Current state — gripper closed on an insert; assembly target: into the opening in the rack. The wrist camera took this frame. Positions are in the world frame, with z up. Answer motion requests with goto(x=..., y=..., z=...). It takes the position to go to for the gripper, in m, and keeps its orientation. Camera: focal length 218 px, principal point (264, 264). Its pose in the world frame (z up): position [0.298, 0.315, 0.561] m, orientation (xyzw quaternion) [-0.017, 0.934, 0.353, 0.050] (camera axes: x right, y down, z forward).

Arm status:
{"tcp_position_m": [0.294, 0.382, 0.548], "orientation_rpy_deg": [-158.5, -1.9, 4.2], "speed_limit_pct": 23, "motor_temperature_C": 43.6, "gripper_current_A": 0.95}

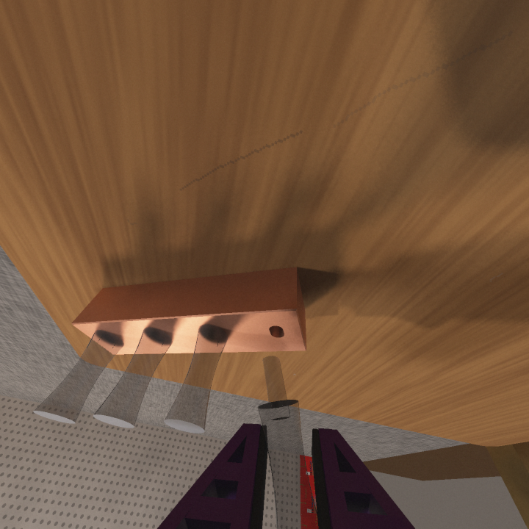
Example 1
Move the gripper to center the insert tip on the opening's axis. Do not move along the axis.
goto(x=0.293, y=0.385, z=0.548)
